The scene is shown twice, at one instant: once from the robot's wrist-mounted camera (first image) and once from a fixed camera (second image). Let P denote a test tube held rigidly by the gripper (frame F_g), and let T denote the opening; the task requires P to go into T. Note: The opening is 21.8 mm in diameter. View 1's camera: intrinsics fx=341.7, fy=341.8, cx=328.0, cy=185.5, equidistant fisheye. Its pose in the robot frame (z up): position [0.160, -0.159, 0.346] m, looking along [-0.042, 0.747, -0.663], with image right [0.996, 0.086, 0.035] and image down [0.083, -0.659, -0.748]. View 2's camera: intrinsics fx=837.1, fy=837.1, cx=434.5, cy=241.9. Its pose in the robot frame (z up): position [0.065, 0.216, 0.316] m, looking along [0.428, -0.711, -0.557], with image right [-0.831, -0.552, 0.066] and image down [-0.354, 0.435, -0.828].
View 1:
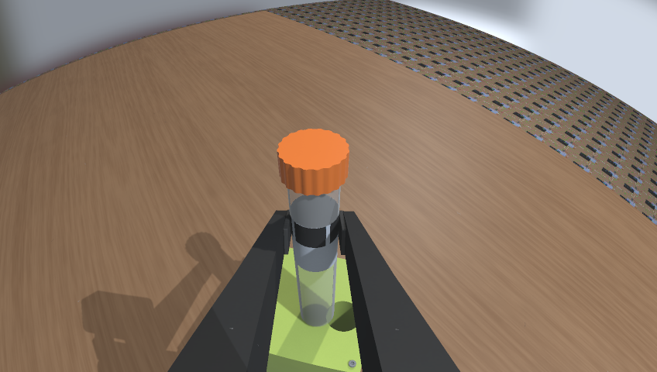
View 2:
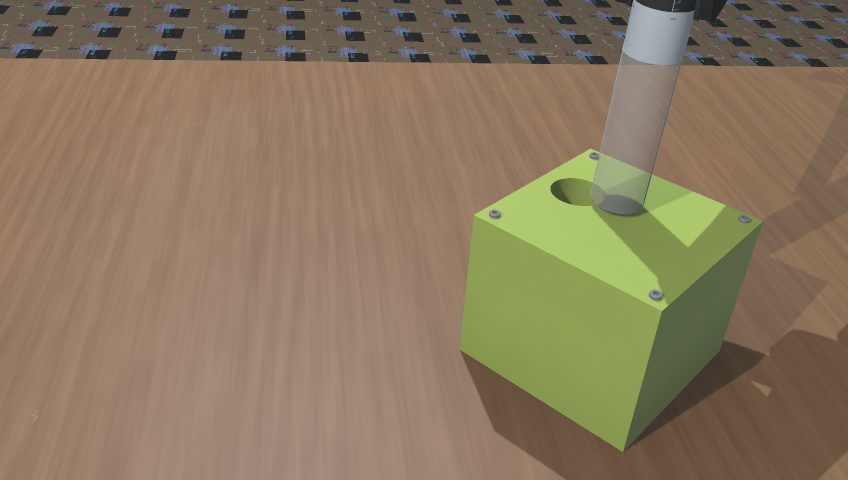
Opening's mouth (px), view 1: (343, 316)
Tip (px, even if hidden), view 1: (317, 312)
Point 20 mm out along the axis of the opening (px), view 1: (345, 300)
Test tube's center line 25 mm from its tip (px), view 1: (316, 292)
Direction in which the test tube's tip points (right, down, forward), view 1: [-0.01, 0.75, 0.66]
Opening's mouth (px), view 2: (577, 191)
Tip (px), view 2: (616, 201)
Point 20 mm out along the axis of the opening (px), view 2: (585, 146)
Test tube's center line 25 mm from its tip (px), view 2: (630, 144)
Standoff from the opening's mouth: 2 mm
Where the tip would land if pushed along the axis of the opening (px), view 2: (615, 205)
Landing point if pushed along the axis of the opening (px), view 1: (317, 313)
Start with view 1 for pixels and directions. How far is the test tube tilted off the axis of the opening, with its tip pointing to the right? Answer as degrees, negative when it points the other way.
1
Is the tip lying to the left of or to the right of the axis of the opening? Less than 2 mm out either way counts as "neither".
Left
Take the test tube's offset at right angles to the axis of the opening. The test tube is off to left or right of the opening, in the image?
Left
